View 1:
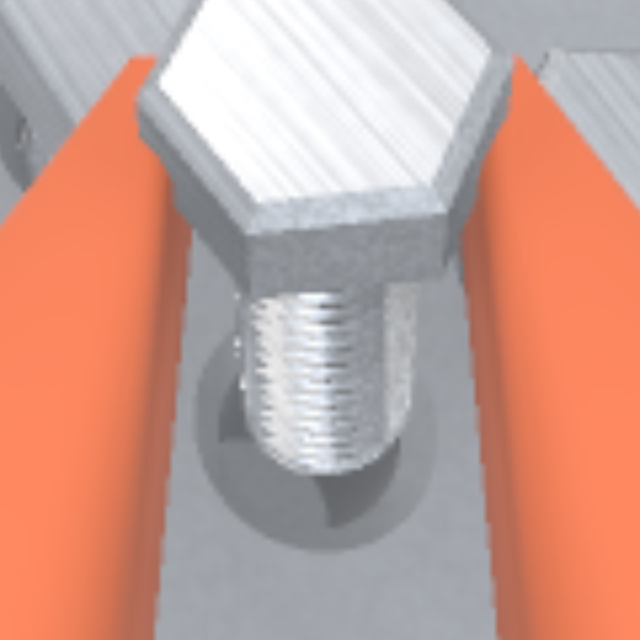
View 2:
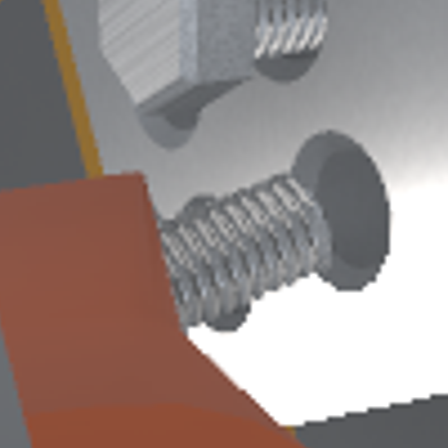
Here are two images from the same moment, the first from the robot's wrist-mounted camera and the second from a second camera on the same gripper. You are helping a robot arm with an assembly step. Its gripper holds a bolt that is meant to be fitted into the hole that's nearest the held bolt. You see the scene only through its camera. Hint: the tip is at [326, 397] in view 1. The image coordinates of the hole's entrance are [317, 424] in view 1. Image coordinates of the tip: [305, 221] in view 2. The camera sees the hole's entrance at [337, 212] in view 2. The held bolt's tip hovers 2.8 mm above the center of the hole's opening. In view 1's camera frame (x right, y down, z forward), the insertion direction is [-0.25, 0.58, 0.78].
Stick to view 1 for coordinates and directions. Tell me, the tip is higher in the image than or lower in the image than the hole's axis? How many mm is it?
0 mm

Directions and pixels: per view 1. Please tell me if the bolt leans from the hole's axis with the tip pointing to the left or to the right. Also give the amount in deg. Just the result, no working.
right, 14 degrees

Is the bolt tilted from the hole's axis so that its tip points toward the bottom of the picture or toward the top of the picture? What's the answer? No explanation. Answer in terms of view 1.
down

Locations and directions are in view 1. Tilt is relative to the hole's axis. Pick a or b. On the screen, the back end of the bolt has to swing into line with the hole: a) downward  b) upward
a
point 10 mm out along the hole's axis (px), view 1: [373, 345]
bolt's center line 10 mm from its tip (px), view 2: [182, 272]
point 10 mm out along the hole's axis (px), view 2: [224, 236]
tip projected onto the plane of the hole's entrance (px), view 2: [335, 214]
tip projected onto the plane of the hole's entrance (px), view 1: [311, 418]

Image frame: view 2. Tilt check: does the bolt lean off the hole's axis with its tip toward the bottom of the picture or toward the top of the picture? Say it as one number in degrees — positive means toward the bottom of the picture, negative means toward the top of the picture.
-10
